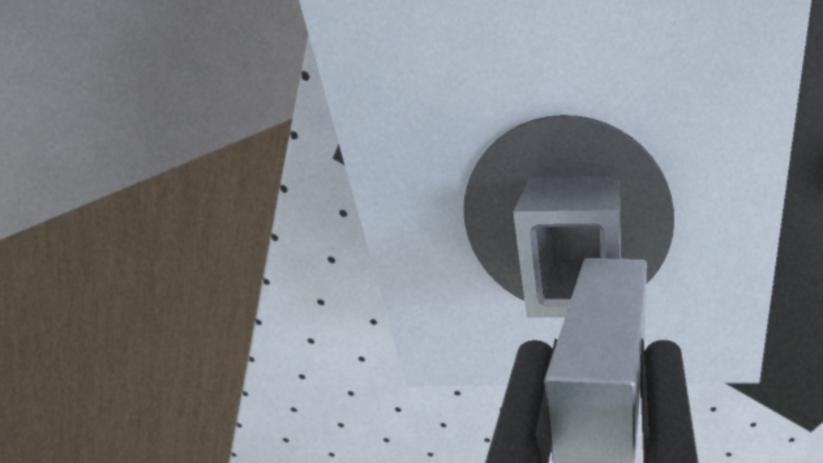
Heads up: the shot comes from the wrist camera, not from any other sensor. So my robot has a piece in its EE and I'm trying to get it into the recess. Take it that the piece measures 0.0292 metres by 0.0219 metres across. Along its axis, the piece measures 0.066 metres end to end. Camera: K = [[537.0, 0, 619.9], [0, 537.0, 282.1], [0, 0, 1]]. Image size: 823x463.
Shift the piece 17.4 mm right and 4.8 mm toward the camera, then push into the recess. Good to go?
Not yet. That move goes the wrong way. Tilt the piece's tail end 4° right, pivoting on its leading end. Move the piece 17.4 mm left and 4.8 mm toward the camera. Then slide it straight in.
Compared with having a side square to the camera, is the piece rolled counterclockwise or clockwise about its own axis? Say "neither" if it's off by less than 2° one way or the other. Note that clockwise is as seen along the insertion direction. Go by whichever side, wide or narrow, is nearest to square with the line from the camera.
Counterclockwise
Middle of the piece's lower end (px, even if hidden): (615, 294)
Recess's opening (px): (569, 266)
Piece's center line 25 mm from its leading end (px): (608, 333)
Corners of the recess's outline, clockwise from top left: (534, 229), (599, 228), (602, 301), (542, 302)
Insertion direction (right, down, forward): [0.01, -0.49, 0.87]
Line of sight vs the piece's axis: 30°
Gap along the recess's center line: 8.4 mm
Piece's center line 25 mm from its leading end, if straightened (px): (614, 335)
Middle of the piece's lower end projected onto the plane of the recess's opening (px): (615, 283)
